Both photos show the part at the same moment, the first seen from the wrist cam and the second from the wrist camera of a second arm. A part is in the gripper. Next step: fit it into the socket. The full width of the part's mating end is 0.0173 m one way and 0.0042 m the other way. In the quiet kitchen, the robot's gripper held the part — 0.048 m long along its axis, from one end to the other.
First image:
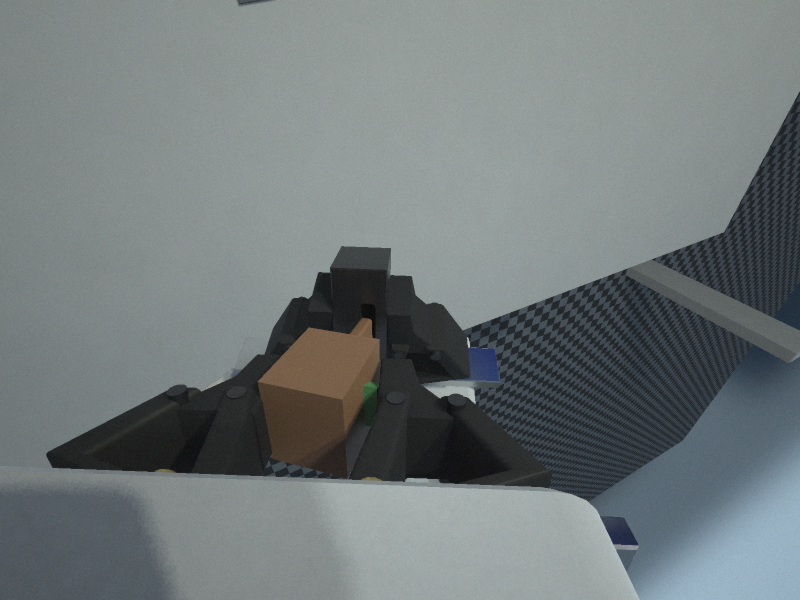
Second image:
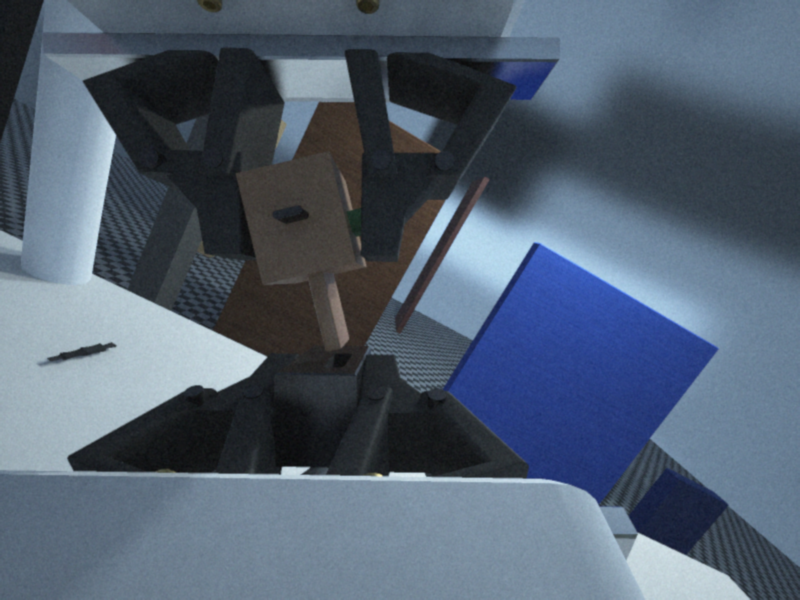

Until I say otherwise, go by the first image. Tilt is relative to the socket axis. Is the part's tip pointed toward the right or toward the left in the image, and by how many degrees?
Toward the right, 13°

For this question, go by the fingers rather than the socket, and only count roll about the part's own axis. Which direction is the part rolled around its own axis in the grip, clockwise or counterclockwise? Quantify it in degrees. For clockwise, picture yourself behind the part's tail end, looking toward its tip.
0°

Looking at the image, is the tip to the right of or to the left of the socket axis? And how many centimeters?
0.08 cm right

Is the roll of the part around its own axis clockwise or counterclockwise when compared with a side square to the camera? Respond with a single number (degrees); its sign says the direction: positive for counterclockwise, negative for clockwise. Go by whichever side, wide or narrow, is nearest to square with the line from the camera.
29

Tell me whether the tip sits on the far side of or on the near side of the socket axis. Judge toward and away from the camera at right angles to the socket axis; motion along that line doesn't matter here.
far side

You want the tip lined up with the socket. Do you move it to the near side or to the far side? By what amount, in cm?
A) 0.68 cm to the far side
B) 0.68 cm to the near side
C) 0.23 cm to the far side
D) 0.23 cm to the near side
D
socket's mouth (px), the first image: (367, 325)
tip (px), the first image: (367, 337)
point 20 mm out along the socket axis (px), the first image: (360, 356)
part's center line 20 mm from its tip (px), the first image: (346, 369)
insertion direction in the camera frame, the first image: [0.03, -0.45, 0.89]
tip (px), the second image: (338, 344)
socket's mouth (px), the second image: (338, 359)
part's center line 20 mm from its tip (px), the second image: (321, 275)
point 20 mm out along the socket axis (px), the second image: (338, 290)
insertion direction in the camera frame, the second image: [-0.01, 1.00, 0.06]
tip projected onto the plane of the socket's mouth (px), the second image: (338, 361)
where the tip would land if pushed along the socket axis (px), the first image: (368, 330)

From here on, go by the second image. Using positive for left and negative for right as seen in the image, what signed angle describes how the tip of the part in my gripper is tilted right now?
-13°

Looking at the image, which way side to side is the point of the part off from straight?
Right

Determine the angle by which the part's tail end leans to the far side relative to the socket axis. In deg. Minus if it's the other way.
2

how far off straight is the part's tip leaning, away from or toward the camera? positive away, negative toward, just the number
-2°
